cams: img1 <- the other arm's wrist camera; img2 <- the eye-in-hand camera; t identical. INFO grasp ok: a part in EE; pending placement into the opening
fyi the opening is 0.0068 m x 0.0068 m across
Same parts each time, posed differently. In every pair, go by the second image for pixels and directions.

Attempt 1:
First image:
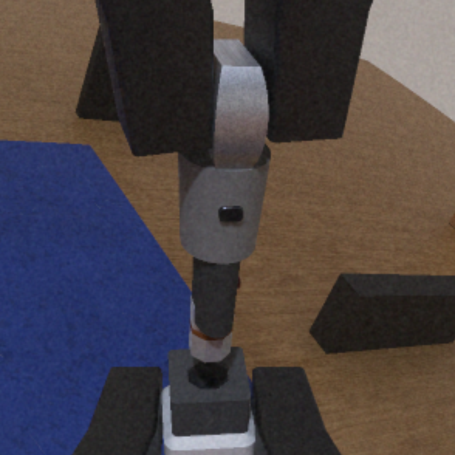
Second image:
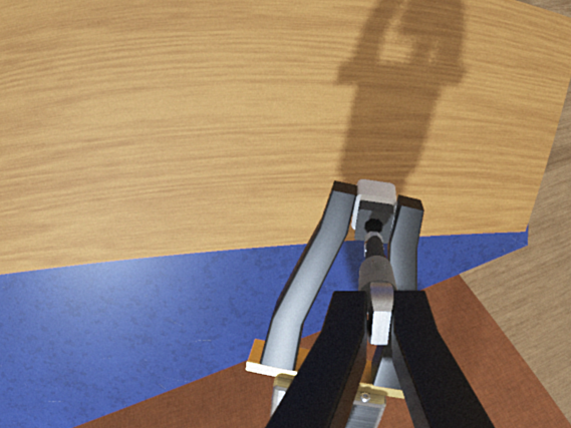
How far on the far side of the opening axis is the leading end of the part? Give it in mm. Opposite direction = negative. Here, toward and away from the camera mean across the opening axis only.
1.3
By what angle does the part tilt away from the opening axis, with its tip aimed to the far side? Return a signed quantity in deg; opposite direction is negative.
0
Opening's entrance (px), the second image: [373, 226]
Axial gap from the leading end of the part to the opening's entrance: 6.8 mm

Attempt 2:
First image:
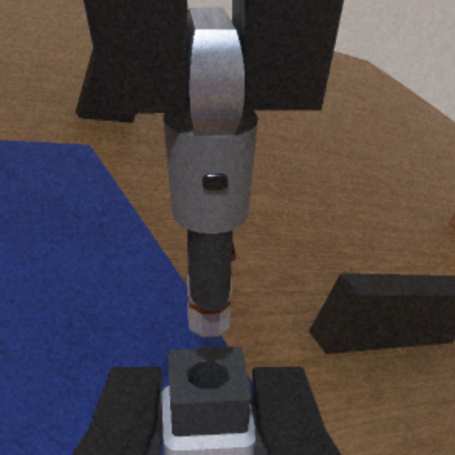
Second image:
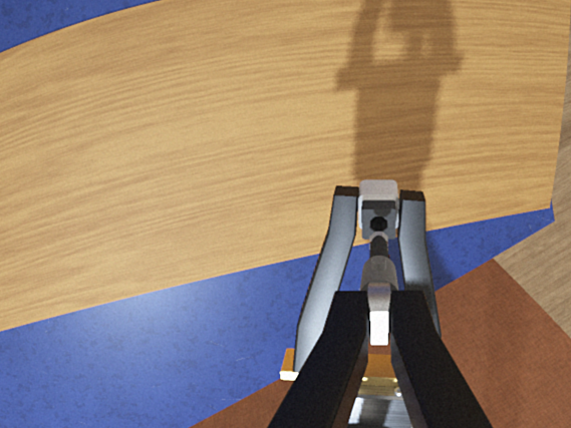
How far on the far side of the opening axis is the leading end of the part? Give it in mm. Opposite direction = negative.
0.0
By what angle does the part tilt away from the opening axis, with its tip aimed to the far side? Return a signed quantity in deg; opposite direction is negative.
0
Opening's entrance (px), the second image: [378, 224]
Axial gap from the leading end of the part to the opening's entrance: 11.1 mm

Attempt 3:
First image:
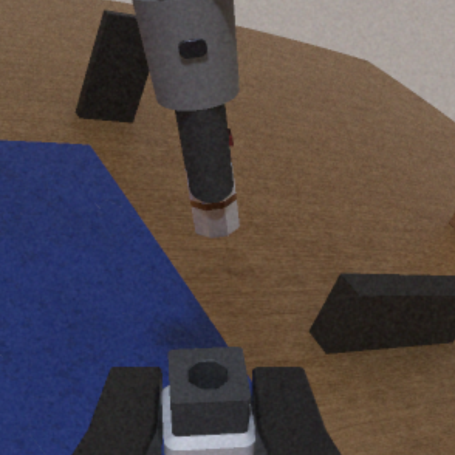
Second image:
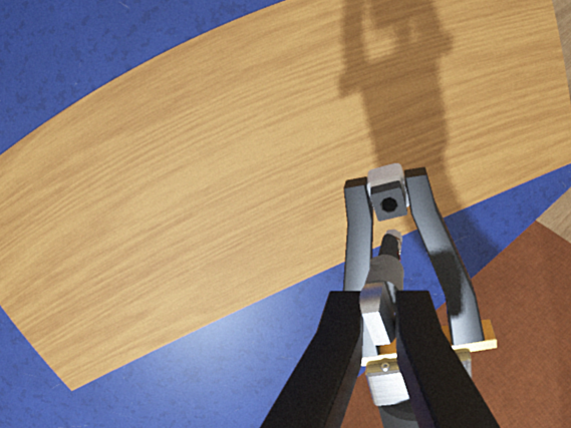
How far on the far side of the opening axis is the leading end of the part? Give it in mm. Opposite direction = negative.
-1.2
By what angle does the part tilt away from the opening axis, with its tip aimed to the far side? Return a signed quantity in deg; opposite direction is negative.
-1
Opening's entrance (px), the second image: [389, 205]
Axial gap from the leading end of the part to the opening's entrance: 28.8 mm
